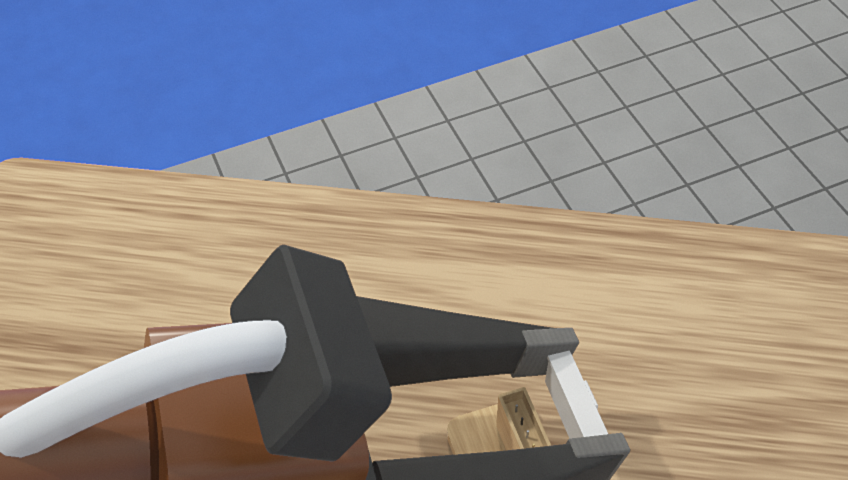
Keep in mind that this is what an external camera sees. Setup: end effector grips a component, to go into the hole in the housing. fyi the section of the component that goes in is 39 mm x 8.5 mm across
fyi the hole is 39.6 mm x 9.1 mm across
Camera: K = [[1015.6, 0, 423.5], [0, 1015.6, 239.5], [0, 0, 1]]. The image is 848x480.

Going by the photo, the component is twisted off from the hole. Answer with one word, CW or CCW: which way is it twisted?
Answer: CW
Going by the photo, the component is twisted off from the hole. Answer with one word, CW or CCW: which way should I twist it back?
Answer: CCW
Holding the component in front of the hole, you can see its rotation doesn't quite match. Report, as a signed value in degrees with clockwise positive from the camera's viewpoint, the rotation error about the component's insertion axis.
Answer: +2 degrees
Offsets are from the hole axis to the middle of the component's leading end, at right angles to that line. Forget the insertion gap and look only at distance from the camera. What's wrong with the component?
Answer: Too far from the camera.
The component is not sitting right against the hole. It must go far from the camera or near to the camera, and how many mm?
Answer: Near to the camera, by 9 mm.
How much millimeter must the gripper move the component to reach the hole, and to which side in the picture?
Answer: 15 mm to the left
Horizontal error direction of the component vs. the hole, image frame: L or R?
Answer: R
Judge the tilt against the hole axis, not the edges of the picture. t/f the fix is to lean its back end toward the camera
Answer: true
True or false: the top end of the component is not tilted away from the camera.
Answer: False
